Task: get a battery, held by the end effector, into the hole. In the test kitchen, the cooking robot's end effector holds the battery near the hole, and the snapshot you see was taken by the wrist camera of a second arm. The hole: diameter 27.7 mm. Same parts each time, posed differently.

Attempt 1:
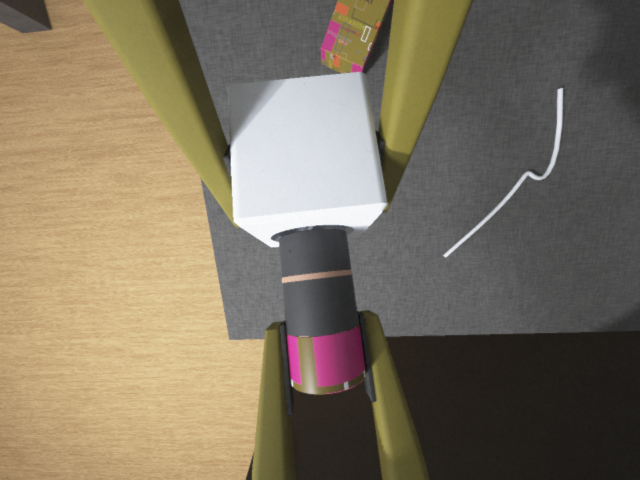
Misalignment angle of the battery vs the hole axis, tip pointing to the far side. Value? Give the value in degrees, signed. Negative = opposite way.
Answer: 0

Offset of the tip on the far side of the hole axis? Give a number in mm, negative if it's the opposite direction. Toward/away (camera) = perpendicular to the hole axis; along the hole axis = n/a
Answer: 1
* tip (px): (312, 236)
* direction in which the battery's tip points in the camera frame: [-0.12, -0.98, 0.17]
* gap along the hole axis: 0 mm

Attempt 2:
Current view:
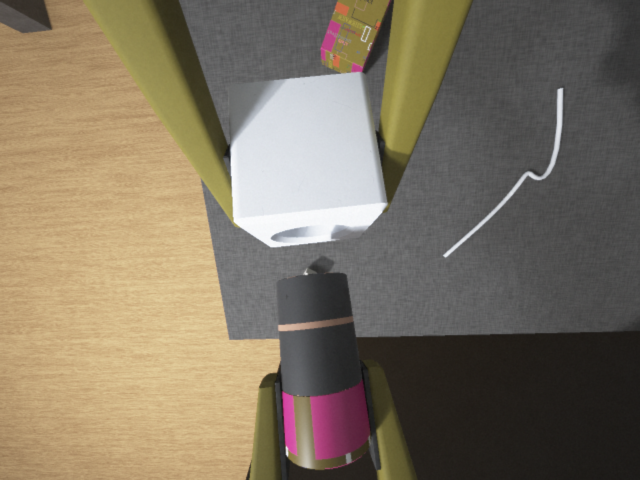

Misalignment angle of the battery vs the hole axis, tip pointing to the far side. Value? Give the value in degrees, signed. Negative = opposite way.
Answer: 7
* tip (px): (311, 278)
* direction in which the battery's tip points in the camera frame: [-0.12, -0.95, 0.29]
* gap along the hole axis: 16 mm

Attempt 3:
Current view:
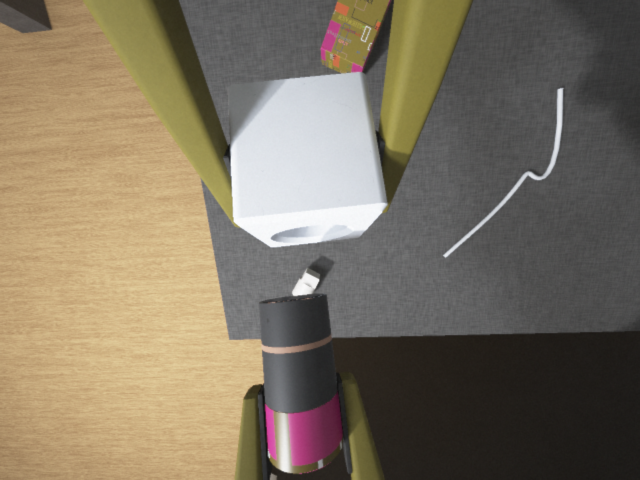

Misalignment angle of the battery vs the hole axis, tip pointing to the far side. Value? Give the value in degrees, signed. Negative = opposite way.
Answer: 0

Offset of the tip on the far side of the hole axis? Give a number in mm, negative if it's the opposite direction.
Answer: 6
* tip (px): (293, 297)
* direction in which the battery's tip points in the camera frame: [-0.11, -0.98, 0.17]
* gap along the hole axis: 22 mm

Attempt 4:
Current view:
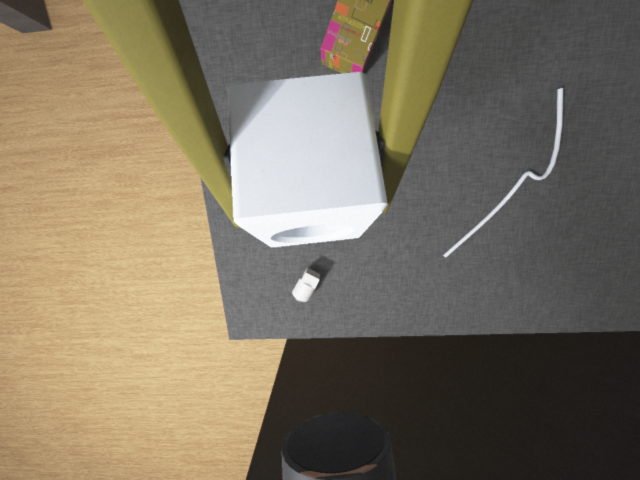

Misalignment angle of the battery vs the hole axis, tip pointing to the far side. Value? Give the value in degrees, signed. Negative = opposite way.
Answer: 4

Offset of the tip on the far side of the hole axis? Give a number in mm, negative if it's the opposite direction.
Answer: -23
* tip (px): (335, 436)
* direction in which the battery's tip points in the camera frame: [-0.09, -0.97, 0.24]
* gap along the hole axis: 55 mm
